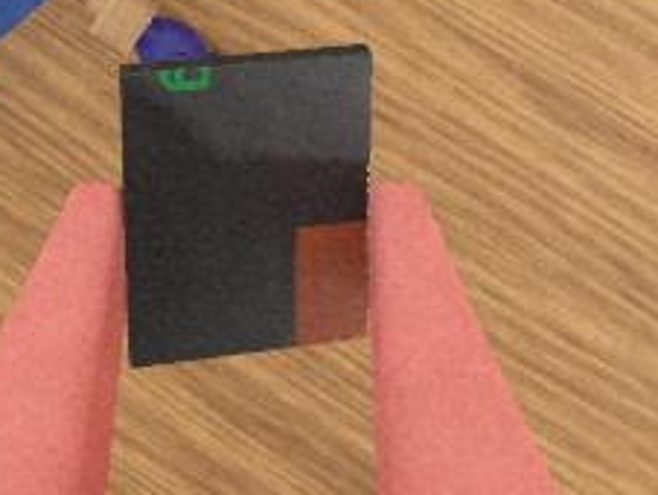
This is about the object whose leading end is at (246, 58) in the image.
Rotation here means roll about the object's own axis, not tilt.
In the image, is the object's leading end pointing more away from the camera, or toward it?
Toward
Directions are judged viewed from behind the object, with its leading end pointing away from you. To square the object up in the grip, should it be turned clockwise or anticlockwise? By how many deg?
Anticlockwise, 10°
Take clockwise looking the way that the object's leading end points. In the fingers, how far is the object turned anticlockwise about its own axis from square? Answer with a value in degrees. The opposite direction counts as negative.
-10
